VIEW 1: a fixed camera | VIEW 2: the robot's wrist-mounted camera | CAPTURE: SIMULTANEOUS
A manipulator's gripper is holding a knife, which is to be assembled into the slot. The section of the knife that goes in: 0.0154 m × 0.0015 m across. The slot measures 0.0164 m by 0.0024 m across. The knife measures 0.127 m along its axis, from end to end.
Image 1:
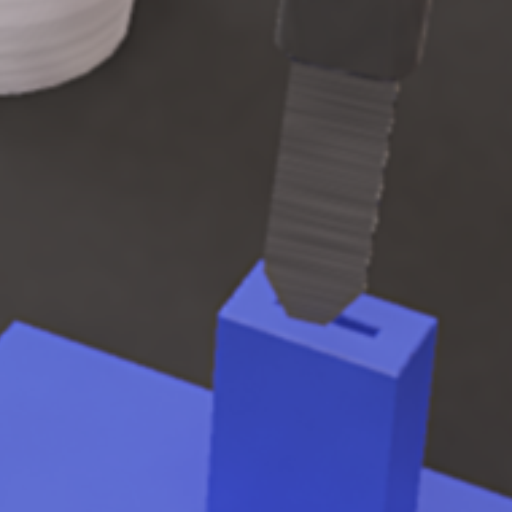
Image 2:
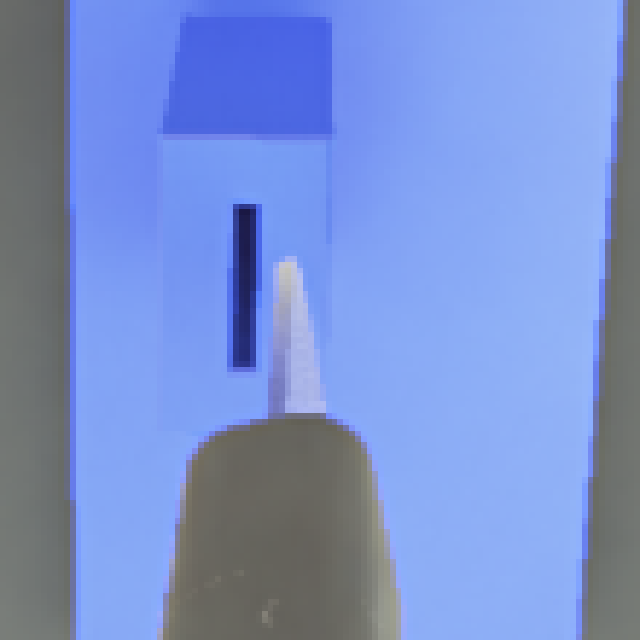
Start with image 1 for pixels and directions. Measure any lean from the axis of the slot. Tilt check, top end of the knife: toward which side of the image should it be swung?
Left

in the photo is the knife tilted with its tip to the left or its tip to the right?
left

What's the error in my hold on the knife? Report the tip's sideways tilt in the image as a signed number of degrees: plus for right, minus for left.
-3°

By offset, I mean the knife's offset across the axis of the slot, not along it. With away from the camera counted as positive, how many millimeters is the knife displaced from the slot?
-4.8 mm

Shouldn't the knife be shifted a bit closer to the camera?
No

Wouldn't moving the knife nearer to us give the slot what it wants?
No

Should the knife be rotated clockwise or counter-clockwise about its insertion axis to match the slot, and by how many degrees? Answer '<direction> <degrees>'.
clockwise 12

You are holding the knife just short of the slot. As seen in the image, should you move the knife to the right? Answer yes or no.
Yes
